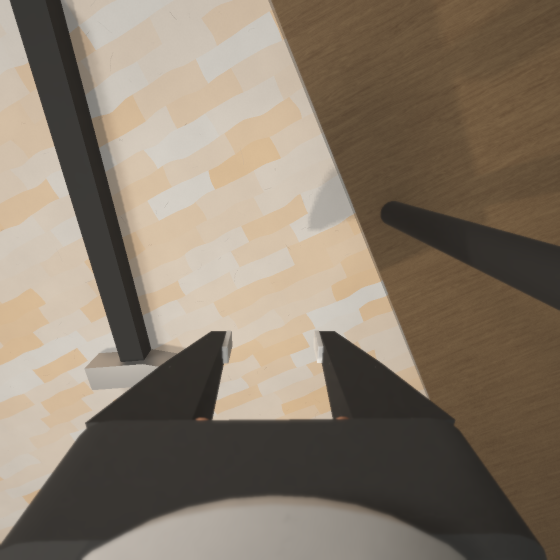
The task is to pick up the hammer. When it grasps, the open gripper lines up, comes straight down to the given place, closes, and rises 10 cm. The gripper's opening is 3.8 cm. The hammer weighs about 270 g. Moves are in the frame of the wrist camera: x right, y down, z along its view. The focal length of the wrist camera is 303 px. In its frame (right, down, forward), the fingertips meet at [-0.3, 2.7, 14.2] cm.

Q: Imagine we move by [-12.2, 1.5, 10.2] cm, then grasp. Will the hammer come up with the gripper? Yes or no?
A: Yes

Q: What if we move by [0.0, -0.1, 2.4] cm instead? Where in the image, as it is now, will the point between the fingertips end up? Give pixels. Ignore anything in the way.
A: [274, 327]

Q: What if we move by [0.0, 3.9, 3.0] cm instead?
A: [274, 396]

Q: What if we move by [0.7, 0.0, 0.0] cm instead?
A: [287, 338]

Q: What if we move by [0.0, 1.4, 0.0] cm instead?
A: [273, 368]
